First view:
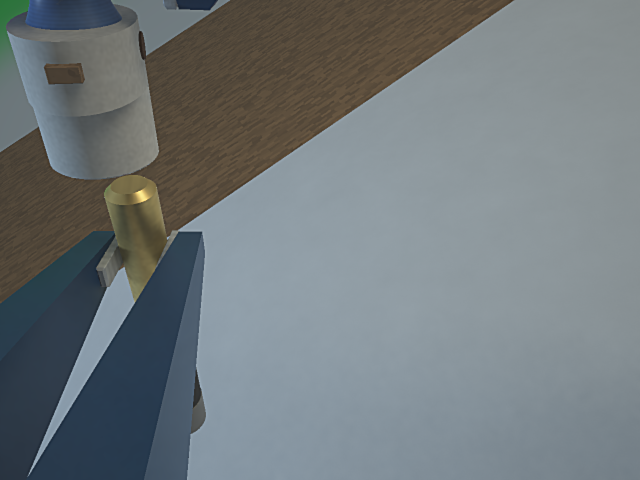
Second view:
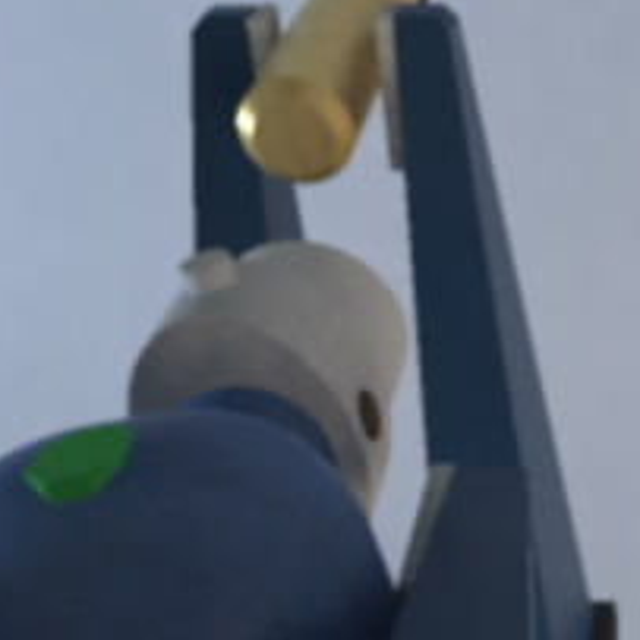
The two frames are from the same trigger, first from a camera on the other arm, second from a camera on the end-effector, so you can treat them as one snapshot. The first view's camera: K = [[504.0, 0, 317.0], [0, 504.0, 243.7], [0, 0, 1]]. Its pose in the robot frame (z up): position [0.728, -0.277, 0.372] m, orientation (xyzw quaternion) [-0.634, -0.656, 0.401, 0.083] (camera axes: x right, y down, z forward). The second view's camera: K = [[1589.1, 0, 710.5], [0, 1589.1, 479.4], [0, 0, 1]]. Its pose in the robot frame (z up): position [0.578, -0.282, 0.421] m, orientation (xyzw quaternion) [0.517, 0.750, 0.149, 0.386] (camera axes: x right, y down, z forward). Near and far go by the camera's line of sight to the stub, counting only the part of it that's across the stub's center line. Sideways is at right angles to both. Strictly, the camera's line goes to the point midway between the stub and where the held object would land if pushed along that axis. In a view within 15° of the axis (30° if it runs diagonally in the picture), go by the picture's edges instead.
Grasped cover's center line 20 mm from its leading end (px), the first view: [76, 24]
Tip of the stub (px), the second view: [293, 138]
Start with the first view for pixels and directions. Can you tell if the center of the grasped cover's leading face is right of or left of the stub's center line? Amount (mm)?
Left, 3 mm
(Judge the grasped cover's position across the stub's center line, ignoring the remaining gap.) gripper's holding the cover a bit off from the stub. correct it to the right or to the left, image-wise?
to the right
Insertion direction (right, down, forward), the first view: [-0.03, 0.78, 0.63]
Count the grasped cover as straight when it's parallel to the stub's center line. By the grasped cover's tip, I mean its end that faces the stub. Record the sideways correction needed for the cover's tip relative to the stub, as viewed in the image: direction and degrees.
Right, 2°
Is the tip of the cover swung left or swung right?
It's swung left.
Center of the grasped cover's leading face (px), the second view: [309, 330]
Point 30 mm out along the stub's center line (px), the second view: [203, 312]
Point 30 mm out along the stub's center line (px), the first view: [90, 23]
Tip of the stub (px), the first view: [129, 184]
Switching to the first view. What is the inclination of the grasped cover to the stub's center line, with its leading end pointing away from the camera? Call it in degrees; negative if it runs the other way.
-3
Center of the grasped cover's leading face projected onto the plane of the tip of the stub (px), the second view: [338, 258]
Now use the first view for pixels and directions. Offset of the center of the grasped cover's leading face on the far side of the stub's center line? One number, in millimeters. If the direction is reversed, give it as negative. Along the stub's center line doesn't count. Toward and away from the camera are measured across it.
-12
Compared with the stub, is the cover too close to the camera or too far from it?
Too close
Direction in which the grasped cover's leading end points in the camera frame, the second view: [-0.01, -0.54, 0.84]
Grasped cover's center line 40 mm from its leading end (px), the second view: [178, 623]
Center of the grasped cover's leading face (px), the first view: [106, 155]
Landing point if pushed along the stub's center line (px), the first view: [123, 219]
